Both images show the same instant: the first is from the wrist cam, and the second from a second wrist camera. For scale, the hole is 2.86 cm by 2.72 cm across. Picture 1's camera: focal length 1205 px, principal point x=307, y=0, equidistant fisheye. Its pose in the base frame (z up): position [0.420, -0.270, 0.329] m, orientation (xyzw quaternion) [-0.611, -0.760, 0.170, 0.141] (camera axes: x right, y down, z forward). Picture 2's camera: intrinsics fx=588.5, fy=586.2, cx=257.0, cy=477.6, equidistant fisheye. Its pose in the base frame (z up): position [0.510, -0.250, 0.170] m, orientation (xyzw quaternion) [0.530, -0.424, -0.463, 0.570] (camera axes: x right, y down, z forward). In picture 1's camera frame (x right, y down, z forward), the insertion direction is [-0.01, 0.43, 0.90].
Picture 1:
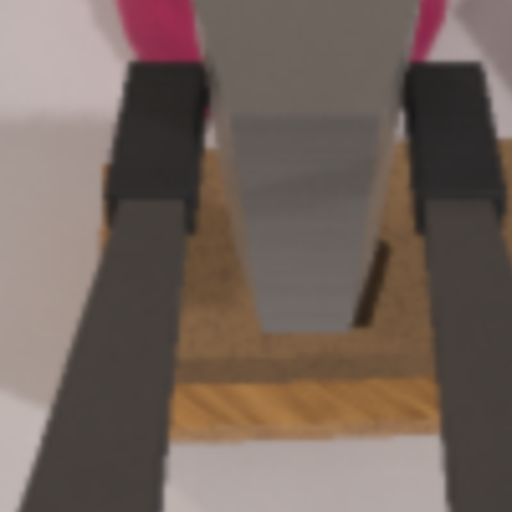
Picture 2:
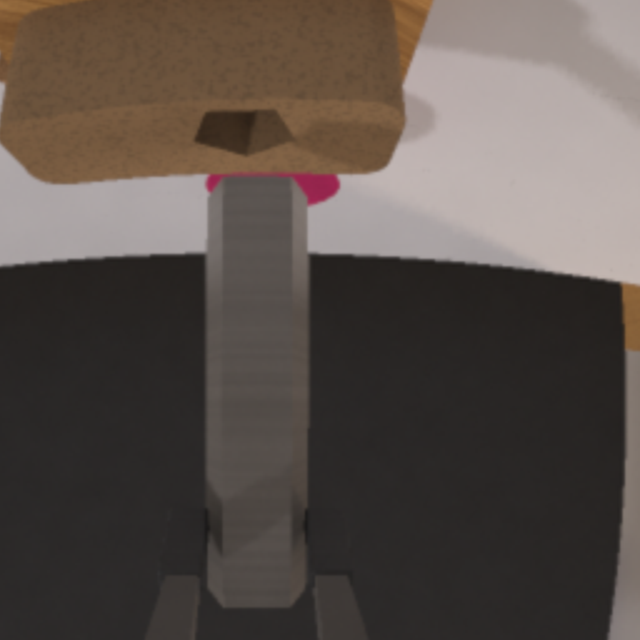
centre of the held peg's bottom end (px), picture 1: x=305, y=276
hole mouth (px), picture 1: x=324, y=270
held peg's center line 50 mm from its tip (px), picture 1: x=305, y=185
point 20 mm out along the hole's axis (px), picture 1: x=326, y=247
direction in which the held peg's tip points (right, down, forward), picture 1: [0.00, 0.48, 0.88]
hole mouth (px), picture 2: x=243, y=132
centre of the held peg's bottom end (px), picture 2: x=257, y=191
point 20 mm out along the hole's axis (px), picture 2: x=242, y=197
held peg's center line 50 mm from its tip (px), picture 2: x=257, y=387
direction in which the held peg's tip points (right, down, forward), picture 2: [0.00, -0.99, -0.13]
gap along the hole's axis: 21 mm
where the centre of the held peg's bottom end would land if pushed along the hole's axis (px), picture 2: x=258, y=122
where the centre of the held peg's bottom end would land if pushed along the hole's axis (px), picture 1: x=304, y=297
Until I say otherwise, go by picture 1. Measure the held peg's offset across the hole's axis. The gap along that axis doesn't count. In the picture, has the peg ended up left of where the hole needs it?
Yes
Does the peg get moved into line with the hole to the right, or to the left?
right
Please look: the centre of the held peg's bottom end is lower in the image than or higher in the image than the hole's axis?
lower
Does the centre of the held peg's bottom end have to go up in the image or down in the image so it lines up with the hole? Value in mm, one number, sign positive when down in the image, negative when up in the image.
-6
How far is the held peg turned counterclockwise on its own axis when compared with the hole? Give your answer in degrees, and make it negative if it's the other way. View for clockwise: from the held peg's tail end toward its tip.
-2
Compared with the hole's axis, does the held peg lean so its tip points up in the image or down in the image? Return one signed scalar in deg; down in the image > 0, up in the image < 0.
3
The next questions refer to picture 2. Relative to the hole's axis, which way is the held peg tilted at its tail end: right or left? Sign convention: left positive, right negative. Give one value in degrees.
0
